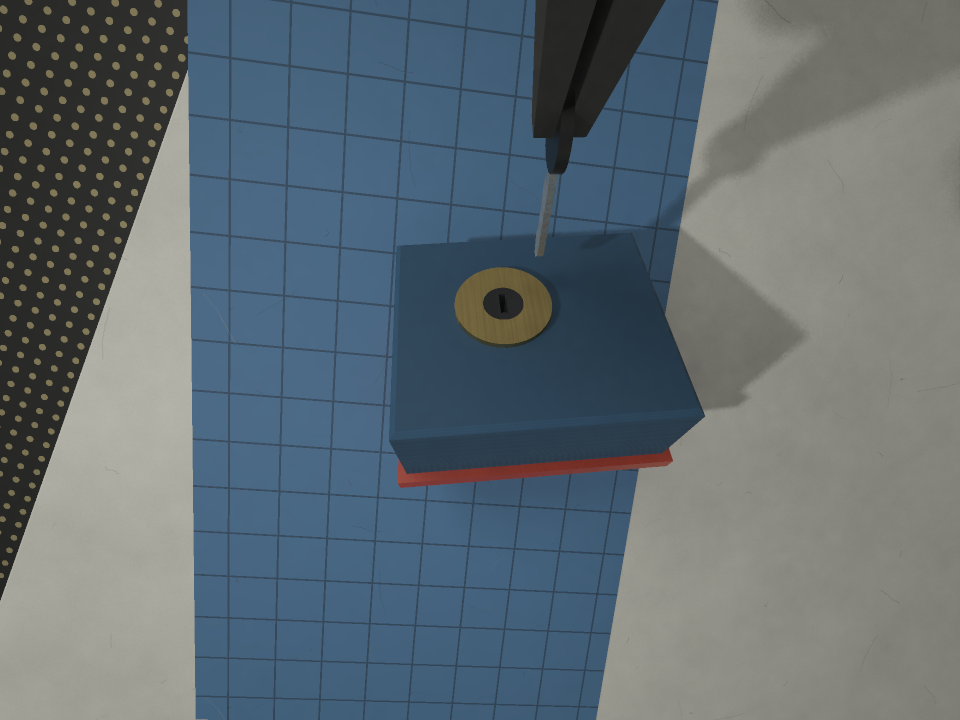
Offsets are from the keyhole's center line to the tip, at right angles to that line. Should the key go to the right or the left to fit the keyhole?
It should go to the left.
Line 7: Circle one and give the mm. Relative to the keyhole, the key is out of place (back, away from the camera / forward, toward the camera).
Back, away from the camera, 14.2 mm
